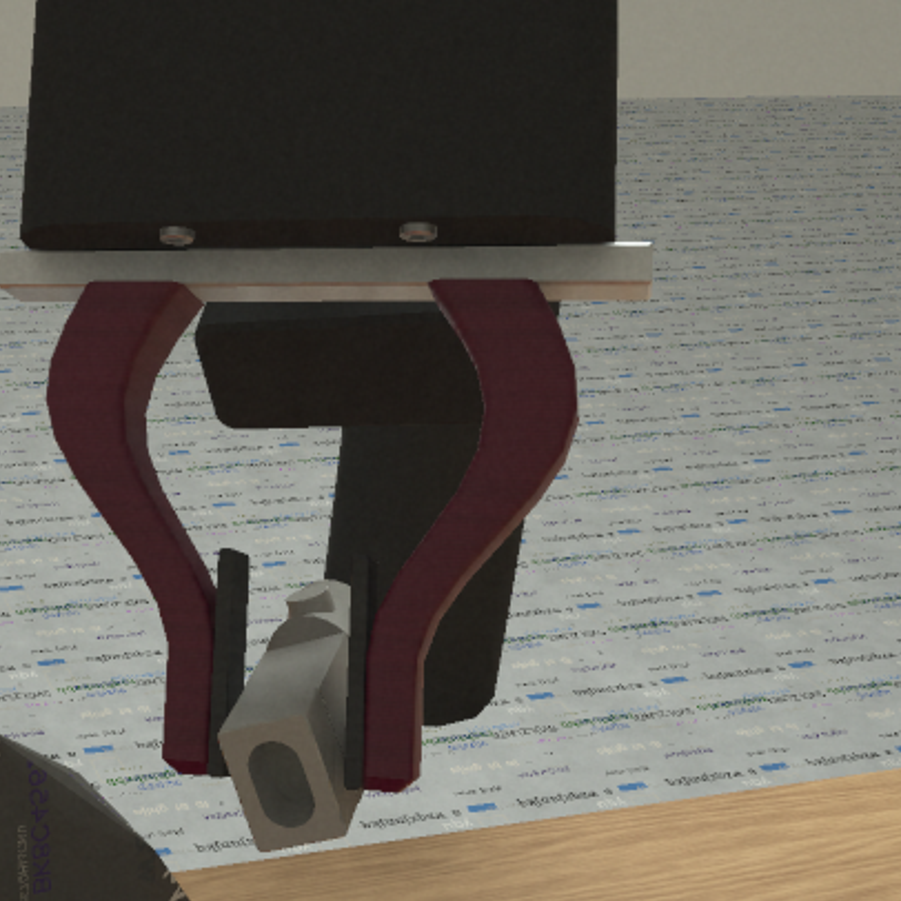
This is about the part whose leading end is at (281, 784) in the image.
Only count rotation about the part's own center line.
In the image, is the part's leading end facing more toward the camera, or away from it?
Toward
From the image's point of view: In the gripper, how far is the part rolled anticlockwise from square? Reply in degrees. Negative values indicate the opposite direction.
18
